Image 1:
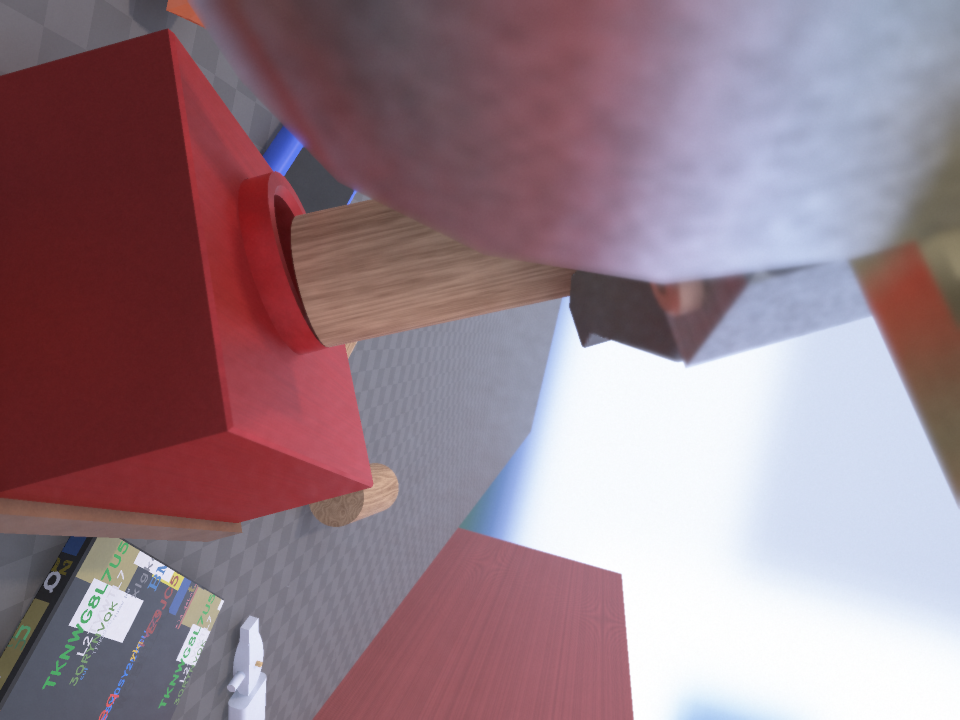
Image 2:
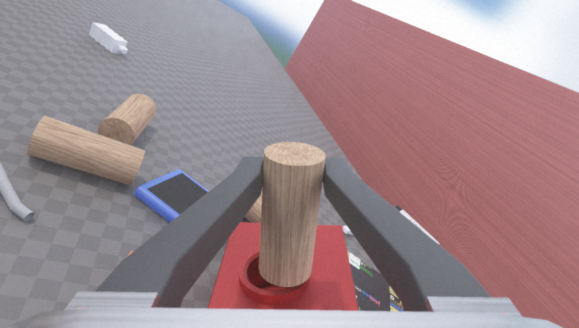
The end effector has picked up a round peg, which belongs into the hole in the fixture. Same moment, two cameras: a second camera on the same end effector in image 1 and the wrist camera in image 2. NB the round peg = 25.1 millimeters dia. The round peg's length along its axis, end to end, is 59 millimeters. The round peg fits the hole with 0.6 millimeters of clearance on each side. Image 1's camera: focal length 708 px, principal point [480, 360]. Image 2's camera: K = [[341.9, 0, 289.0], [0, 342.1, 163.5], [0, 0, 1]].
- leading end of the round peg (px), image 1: [314, 282]
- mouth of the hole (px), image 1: [305, 260]
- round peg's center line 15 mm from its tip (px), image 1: [392, 265]
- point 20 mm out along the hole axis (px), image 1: [405, 233]
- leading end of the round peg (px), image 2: [285, 267]
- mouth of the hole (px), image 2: [274, 268]
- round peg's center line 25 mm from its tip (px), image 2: [288, 223]
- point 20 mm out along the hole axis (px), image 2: [274, 233]
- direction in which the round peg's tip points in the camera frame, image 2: [-0.07, 0.91, 0.41]
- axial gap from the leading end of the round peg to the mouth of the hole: 1 mm
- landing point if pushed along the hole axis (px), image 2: [285, 269]
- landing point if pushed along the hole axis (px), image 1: [308, 283]

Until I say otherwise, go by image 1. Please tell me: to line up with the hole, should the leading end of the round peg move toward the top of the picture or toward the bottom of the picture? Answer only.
up

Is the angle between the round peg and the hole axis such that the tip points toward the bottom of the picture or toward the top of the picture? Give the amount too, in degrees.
3° up

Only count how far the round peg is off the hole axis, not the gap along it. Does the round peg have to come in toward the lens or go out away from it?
out

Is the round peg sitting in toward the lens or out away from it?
in

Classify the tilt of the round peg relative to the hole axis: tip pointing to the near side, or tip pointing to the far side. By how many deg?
1° to the far side

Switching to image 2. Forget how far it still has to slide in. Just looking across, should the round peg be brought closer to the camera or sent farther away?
farther away

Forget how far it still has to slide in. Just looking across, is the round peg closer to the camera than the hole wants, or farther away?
closer

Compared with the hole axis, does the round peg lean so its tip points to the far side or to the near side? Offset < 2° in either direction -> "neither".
neither
